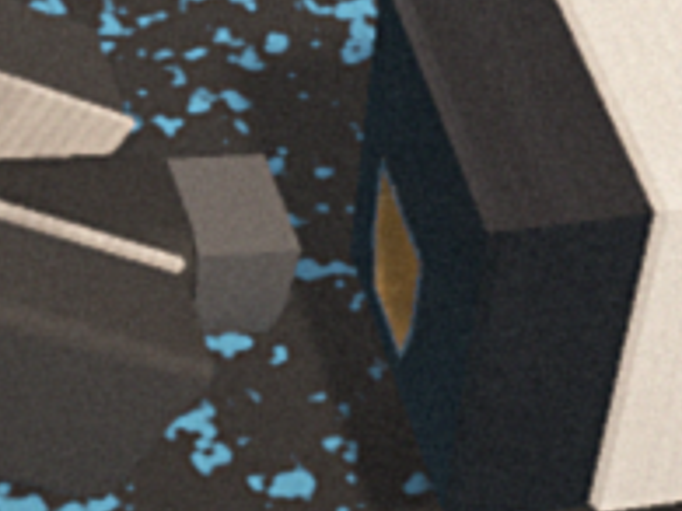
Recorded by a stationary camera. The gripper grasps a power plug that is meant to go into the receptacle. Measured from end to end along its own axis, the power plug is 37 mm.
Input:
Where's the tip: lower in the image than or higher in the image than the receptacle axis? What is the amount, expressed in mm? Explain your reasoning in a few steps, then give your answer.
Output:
Tip at (270, 250), receptacle at (394, 267)
Gap along the axis ≈ 12.7 mm
Pushed straight in, it lands at (398, 235)
Its miss has a component of 31.3 px up in the image
Scale that way ≈ 10.42 px/mm
Offset = 31.3 / 10.42 = 3.0 mm
Final answer: Higher, 3.0 mm
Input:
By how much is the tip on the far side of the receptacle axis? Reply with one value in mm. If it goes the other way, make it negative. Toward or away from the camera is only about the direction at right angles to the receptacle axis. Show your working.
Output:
Tip at (270, 250), receptacle at (394, 267)
Gap along the axis ≈ 12.7 mm
Pushed straight in, it lands at (398, 235)
Its miss has a component of 7.8 px closer to the camera
Scale that way ≈ 2.59 px/mm
Offset = 7.8 / 2.59 = 3.0 mm
Final answer: -3.0
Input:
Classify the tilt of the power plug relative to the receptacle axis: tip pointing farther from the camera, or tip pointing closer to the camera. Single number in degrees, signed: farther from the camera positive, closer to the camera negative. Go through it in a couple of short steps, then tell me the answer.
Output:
If it were straight, the power plug would be seen about 78° from end-on
It's seen about 71° from end-on
Its back end leans 78 - 71 = 7° closer to the camera, so its tip points farther from the camera
Final answer: 7
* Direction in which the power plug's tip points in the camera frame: [0.93, -0.11, 0.35]
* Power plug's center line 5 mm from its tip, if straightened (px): (219, 257)
